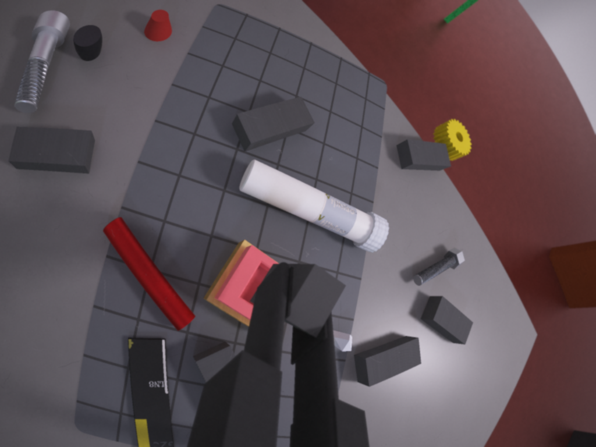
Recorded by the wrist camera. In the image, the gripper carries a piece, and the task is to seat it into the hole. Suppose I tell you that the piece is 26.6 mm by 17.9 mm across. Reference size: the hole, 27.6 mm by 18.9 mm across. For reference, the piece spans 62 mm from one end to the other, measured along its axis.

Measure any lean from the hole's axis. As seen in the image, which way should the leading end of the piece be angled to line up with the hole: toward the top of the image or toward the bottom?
bottom

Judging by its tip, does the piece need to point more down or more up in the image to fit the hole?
down

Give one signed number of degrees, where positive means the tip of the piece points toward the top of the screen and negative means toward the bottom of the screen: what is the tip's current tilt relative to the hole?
4

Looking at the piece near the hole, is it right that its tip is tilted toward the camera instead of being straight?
No

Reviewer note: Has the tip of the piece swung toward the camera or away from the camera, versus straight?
The tip has swung 3° away from the camera.

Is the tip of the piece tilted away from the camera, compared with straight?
Yes

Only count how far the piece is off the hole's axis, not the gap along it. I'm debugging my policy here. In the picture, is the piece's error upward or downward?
Downward
